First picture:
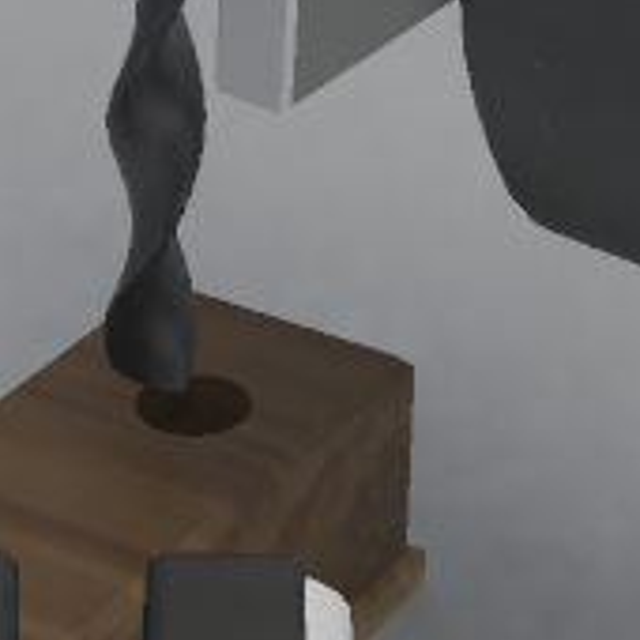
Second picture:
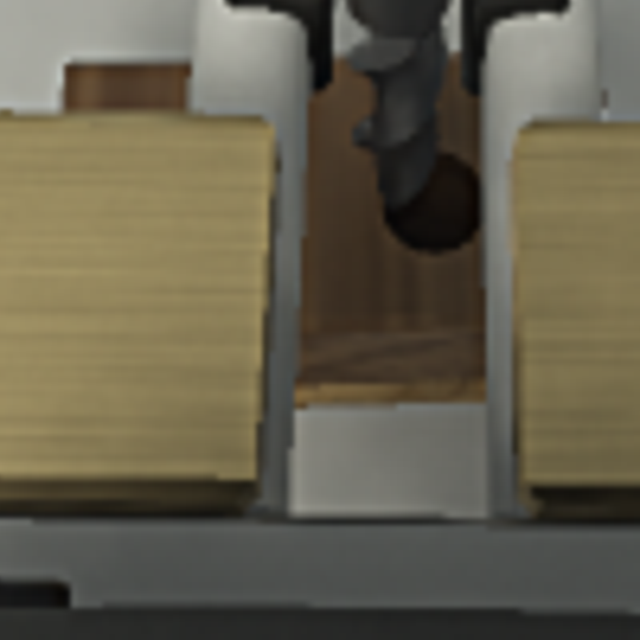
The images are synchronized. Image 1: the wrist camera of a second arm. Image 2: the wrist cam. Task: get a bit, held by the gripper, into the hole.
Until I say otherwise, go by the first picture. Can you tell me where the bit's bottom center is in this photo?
[148, 373]
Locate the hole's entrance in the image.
[193, 404]
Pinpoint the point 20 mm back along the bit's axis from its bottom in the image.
[153, 196]
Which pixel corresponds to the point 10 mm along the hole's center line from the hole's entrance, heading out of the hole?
[193, 317]
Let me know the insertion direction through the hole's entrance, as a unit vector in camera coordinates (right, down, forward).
[0.02, 0.83, 0.55]
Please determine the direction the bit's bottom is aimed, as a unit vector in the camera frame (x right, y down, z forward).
[-0.02, 0.81, 0.59]
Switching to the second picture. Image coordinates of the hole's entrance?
[433, 201]
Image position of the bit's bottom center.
[394, 166]
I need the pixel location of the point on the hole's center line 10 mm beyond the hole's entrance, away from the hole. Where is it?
[437, 171]
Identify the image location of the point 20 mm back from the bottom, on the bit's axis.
[395, 109]
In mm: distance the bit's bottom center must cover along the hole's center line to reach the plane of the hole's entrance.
5 mm
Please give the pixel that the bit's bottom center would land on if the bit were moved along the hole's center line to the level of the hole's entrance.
[393, 182]
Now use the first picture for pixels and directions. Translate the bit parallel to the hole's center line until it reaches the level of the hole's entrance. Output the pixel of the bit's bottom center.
[149, 417]
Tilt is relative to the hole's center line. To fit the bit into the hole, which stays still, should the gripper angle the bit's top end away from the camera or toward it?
Angle the top end 2 degrees away from the camera.
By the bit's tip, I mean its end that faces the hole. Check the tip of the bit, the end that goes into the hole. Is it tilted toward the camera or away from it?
Away from it
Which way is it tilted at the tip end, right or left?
left
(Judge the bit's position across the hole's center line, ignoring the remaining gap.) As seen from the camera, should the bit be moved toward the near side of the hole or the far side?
far
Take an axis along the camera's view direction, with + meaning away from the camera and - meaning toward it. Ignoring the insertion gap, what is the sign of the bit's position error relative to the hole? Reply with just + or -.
-
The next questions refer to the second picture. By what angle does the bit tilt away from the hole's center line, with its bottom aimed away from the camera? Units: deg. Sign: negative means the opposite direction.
3
